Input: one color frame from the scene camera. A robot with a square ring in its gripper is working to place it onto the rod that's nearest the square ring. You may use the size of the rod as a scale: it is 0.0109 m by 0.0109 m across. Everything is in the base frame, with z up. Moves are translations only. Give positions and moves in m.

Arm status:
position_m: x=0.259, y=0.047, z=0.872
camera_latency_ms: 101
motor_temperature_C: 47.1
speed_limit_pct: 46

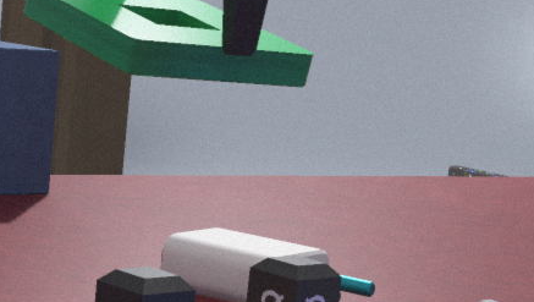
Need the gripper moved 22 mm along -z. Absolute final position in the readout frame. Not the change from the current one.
x=0.259, y=0.047, z=0.850

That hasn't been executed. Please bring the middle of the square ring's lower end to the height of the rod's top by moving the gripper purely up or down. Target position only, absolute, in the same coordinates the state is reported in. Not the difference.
x=0.259, y=0.047, z=0.838
